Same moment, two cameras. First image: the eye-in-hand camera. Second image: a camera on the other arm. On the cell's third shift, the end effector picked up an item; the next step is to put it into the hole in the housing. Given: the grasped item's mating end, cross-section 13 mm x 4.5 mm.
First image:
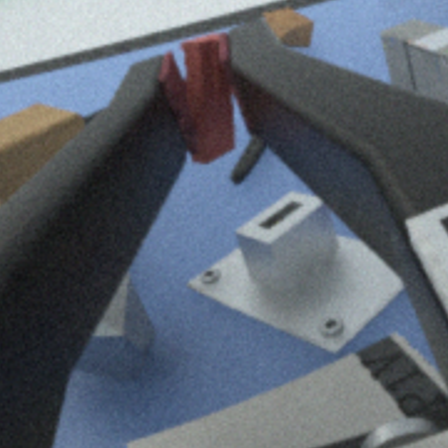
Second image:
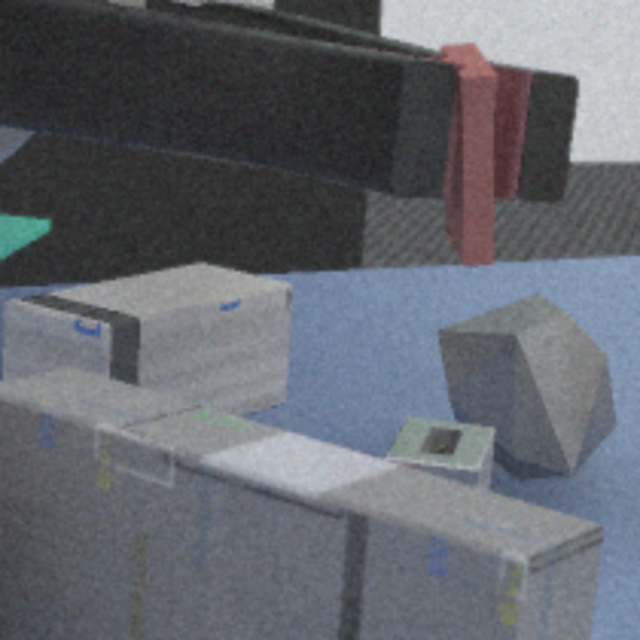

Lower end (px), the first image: [214, 155]
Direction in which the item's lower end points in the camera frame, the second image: [0.00, 0.84, 0.54]
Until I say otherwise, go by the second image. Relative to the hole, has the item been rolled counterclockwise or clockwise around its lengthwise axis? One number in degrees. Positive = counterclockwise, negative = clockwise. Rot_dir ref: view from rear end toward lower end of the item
20.1
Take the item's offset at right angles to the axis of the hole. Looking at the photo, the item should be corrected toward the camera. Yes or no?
Yes
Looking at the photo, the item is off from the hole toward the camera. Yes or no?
No
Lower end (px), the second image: [468, 249]
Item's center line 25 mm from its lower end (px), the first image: [207, 53]
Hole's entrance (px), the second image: [441, 441]
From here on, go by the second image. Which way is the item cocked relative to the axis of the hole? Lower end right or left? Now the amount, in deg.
Right, 5.2°
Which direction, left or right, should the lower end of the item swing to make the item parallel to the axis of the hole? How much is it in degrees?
Left, 5.2°
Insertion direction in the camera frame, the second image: [-0.10, 0.94, 0.34]
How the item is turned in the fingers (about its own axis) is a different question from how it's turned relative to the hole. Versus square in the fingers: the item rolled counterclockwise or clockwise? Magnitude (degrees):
Clockwise, 28.9°
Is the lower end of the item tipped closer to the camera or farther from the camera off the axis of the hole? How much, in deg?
Farther, 12.8°
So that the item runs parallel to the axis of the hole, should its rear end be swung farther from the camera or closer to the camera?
Farther
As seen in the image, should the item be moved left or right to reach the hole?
Left
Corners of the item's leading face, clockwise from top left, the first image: [191, 162], [220, 147], [235, 149], [208, 165]
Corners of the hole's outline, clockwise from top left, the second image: [431, 426], [463, 431], [452, 456], [418, 451]
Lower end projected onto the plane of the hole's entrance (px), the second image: [452, 415]
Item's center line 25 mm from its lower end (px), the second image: [468, 84]
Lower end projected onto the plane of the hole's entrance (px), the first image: [242, 243]
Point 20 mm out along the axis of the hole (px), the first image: [262, 149]
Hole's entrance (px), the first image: [281, 214]
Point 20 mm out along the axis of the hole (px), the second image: [454, 306]
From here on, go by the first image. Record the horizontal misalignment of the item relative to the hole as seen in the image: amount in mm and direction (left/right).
12 mm left
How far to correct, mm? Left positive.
-12 mm
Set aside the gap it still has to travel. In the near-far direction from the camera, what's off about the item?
It's too near the camera.
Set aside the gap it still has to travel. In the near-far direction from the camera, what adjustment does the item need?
Move it farther from the camera.
